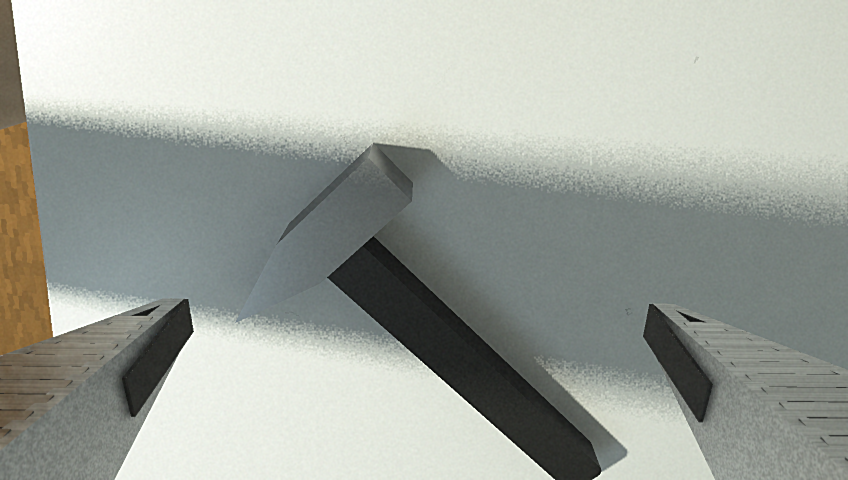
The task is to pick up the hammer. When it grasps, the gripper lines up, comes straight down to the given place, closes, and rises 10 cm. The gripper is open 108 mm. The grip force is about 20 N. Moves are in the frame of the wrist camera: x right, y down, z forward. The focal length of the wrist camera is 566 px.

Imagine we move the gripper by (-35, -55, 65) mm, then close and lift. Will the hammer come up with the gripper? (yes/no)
no
